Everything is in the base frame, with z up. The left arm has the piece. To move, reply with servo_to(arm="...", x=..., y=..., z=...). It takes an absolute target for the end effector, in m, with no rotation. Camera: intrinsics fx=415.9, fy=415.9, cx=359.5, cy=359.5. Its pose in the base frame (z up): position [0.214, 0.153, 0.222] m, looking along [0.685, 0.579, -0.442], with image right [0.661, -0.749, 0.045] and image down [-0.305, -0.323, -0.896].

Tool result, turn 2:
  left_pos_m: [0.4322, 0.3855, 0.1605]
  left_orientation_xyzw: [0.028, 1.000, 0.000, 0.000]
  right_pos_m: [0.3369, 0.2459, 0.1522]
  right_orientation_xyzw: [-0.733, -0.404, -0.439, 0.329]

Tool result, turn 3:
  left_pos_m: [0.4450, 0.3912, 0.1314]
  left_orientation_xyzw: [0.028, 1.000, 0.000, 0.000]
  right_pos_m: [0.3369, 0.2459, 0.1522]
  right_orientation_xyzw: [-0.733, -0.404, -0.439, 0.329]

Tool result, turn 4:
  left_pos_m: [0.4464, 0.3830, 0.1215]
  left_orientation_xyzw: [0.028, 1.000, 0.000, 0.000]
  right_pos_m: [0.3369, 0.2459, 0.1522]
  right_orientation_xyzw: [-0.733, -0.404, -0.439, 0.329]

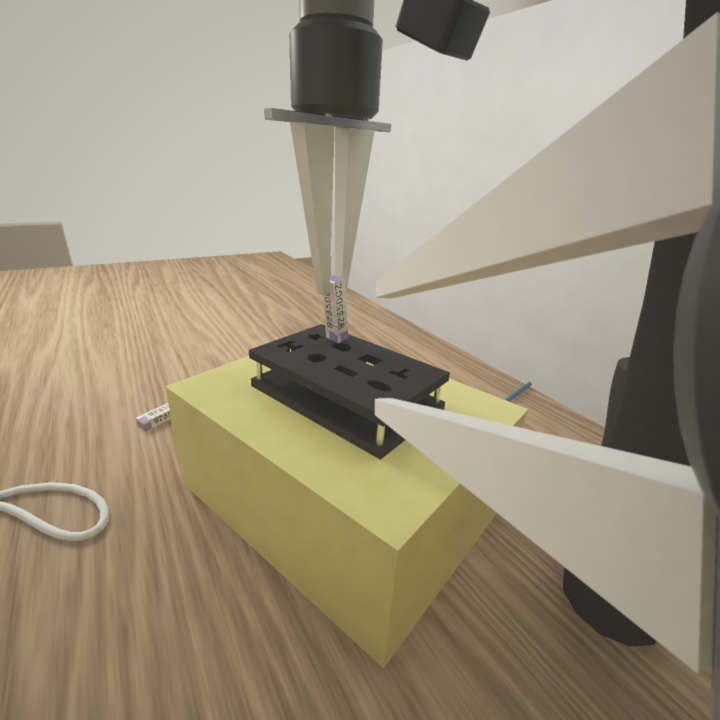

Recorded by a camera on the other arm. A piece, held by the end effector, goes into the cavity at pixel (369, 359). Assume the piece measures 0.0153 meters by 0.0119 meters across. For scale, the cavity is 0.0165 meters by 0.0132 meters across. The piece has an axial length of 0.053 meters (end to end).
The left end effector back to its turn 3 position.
servo_to(arm="left", x=0.4450, y=0.3912, z=0.1314)
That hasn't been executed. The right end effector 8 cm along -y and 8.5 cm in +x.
servo_to(arm="right", x=0.4219, y=0.1659, z=0.1522)
